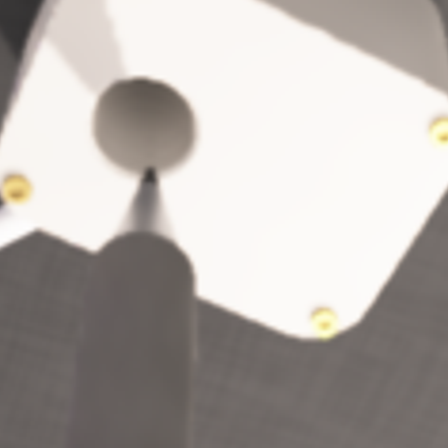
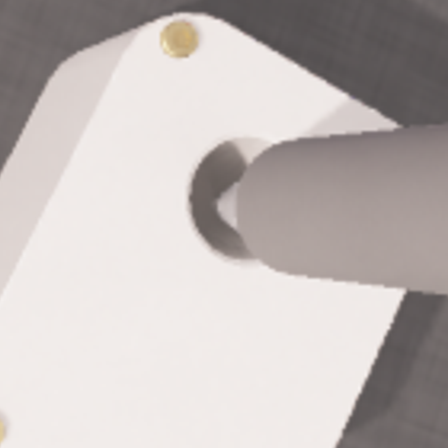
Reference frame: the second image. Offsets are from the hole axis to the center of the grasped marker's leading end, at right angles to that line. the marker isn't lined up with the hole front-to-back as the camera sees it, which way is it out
forward, toward the camera
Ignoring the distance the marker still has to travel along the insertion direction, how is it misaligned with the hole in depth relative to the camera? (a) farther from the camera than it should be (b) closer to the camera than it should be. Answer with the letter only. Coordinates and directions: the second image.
b
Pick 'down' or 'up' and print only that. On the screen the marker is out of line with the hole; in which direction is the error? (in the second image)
down
